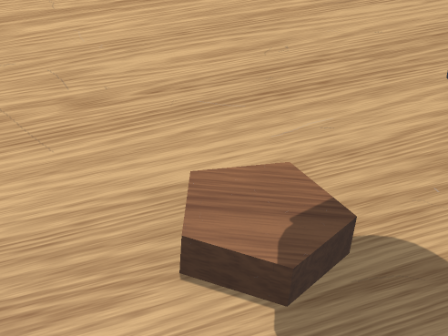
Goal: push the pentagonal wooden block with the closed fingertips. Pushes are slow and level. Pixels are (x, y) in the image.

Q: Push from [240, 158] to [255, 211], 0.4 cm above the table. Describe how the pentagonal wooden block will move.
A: It slides along with almost no turn.
